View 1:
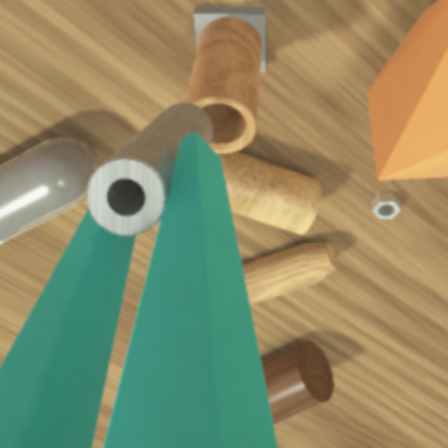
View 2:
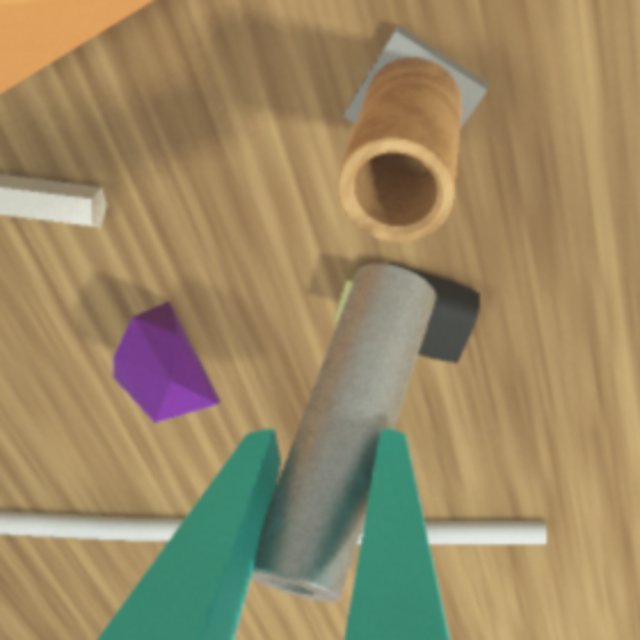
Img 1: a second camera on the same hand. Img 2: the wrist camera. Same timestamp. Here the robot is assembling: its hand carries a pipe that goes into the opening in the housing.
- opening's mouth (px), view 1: [219, 126]
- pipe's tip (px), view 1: [184, 130]
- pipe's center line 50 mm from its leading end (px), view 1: [129, 193]
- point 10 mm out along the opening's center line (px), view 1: [215, 151]
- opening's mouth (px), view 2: [395, 193]
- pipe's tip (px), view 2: [395, 287]
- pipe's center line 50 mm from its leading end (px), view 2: [296, 571]
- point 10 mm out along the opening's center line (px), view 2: [389, 220]
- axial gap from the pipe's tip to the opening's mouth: 12 mm
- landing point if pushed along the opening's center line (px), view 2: [402, 249]
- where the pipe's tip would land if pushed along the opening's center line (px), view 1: [191, 99]

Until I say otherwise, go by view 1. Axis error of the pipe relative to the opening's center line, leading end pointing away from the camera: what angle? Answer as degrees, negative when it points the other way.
27.5

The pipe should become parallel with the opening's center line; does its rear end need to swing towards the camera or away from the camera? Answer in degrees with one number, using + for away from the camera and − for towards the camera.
27.5

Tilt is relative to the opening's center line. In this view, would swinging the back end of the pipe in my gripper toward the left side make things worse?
Yes

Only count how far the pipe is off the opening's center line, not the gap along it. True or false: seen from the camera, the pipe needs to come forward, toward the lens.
False

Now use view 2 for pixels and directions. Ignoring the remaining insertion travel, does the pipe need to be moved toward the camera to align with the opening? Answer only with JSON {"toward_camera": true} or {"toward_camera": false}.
{"toward_camera": true}

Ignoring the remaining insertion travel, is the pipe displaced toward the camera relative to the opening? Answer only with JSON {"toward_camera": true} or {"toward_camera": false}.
{"toward_camera": false}
